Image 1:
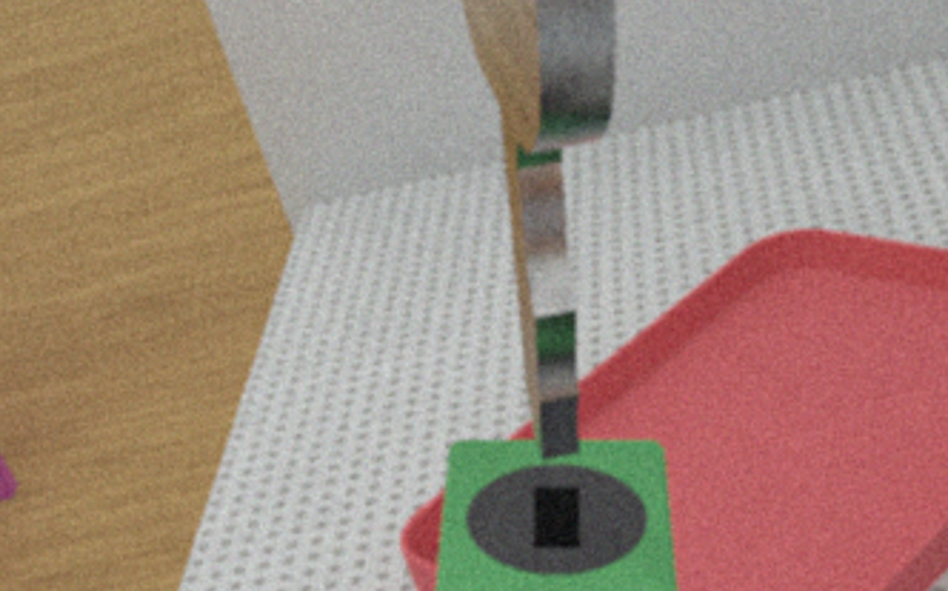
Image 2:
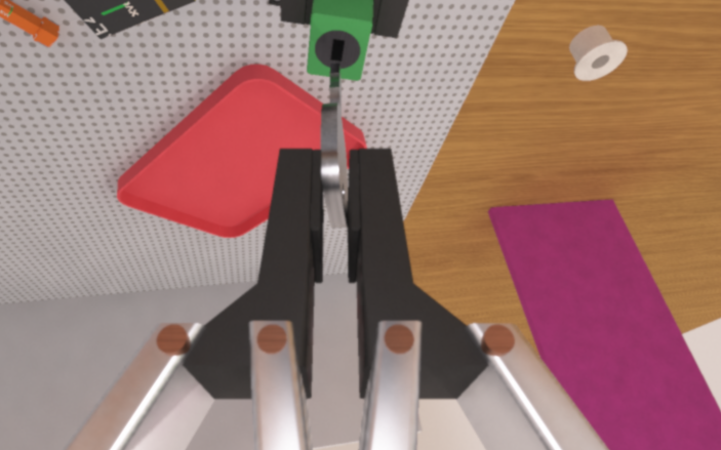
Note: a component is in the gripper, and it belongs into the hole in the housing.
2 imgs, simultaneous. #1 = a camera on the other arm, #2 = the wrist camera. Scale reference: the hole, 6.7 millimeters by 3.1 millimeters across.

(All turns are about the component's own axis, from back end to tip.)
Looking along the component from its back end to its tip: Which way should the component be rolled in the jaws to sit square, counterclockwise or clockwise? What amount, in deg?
Clockwise, 6°
